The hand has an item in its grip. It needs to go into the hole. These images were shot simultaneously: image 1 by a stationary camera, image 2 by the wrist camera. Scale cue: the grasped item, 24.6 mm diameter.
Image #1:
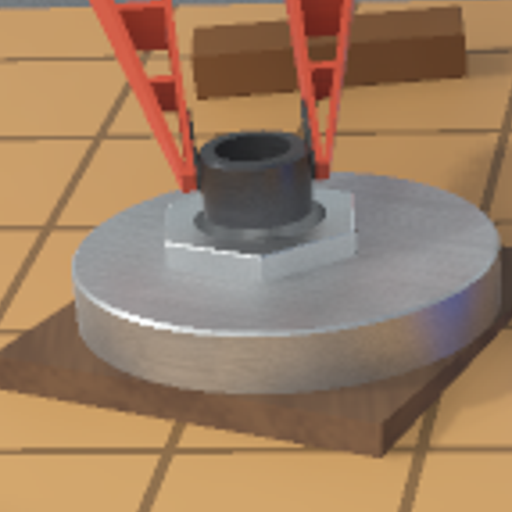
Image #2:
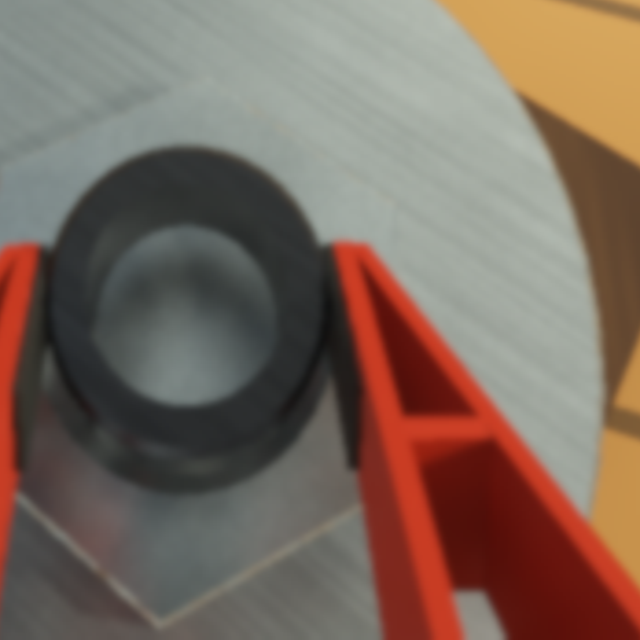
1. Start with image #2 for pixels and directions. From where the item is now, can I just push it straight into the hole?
Yes. It's lined up and straight, so guide it straight in.
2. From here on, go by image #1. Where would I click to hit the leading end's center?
(258, 209)
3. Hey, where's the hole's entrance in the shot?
(260, 216)
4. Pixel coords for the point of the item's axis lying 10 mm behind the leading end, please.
(254, 166)
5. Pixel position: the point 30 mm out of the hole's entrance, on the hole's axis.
(247, 86)
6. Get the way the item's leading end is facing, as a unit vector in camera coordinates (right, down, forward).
[0.02, 0.86, 0.50]
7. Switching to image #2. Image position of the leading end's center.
(186, 321)
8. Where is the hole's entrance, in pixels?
(185, 312)
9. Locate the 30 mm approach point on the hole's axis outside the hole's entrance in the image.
(185, 229)
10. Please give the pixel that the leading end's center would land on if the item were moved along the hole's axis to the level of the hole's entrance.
(186, 324)
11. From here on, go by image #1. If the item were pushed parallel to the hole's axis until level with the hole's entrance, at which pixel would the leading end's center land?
(259, 214)
